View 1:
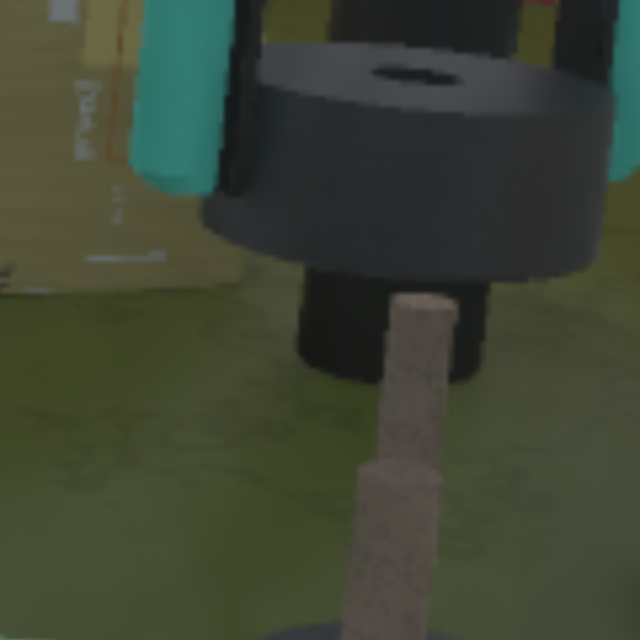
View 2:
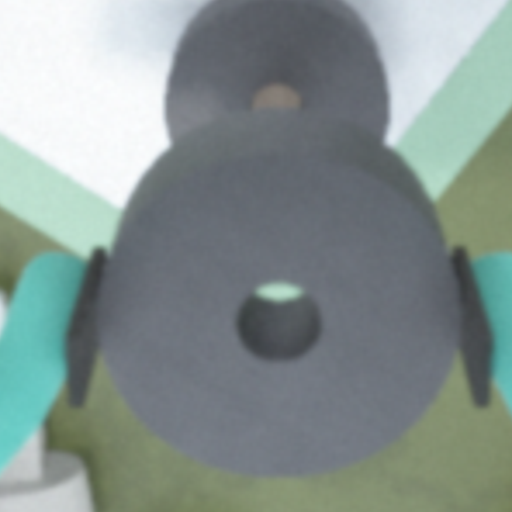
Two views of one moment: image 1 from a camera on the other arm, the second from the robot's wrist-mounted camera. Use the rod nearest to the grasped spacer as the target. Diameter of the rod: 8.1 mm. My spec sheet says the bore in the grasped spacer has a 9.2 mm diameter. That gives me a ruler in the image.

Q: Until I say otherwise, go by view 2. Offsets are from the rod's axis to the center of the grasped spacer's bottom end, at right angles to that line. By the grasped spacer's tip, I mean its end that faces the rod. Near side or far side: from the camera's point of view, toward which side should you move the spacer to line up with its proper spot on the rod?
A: Far side
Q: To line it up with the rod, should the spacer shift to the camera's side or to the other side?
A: the other side
